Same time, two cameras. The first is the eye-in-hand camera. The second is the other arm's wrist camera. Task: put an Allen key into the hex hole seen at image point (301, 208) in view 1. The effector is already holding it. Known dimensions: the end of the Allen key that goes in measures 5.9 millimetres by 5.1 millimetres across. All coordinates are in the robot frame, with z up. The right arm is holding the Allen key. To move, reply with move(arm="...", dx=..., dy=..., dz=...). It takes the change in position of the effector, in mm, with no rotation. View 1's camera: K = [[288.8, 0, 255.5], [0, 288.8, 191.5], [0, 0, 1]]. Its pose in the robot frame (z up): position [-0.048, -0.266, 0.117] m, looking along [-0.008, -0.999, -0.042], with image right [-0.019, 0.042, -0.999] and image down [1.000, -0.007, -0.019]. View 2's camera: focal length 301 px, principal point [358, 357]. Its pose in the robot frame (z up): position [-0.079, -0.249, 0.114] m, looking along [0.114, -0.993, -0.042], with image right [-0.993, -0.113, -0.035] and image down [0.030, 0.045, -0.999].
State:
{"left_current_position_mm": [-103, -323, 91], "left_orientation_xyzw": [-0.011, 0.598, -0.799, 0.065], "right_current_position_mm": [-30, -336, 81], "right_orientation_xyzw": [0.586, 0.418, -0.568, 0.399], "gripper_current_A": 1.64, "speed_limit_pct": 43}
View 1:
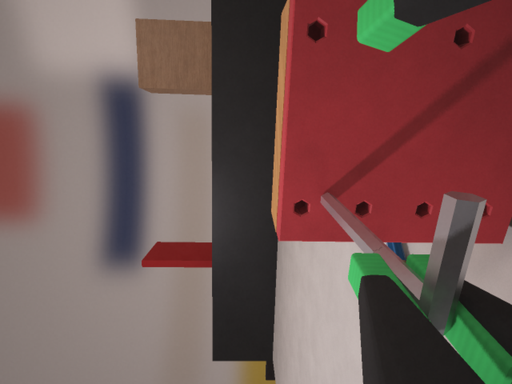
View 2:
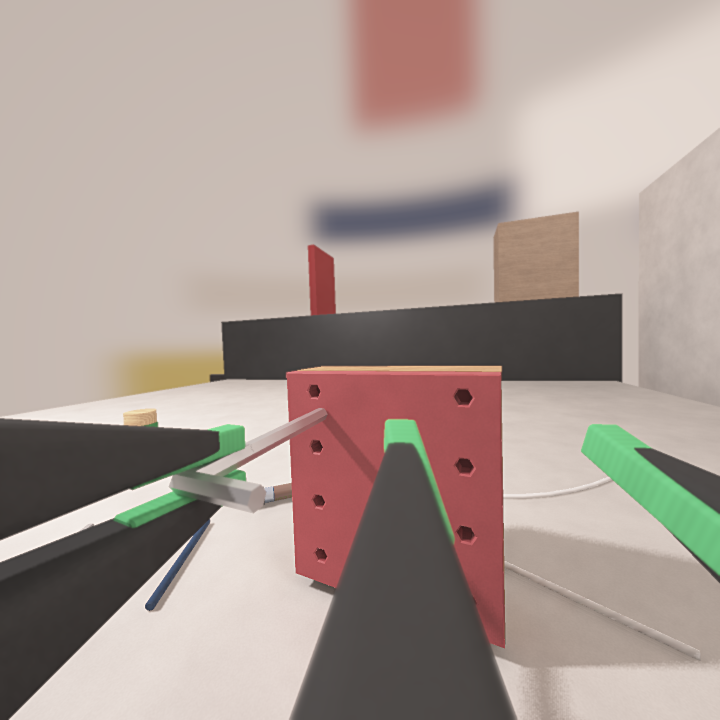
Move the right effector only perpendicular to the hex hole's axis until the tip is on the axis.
move(arm="right", dx=4, dy=-1, dz=10)
